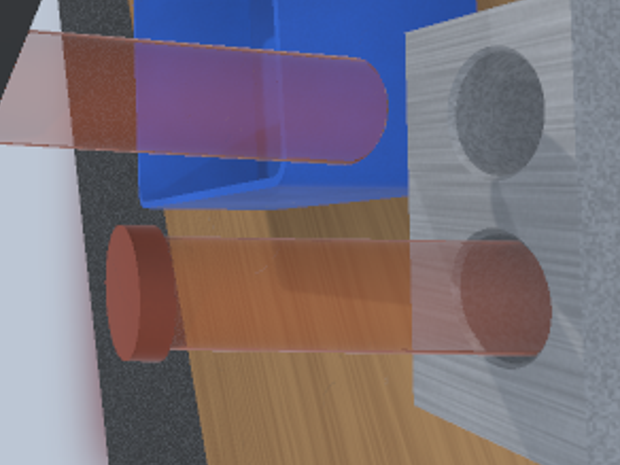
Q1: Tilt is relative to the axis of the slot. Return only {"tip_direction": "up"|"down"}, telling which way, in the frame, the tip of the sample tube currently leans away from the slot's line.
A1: {"tip_direction": "down"}
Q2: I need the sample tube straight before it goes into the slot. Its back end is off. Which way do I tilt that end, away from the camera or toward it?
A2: Away from the camera.
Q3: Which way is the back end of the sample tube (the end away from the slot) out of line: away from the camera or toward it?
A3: Toward it
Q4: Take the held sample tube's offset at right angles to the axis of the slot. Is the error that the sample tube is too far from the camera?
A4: Yes
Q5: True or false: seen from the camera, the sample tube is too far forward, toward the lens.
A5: False
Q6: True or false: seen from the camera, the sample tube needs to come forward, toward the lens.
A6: True
